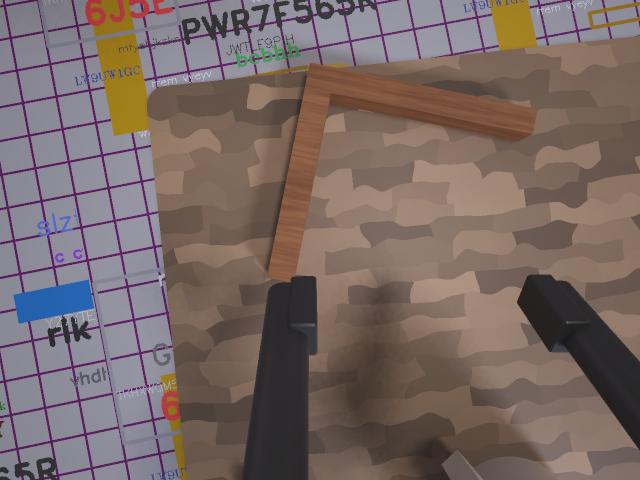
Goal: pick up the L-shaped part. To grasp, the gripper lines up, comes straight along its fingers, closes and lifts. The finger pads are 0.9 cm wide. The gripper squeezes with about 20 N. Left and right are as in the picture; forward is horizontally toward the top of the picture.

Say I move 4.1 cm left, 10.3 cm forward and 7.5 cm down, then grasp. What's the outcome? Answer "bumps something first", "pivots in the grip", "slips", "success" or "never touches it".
never touches it
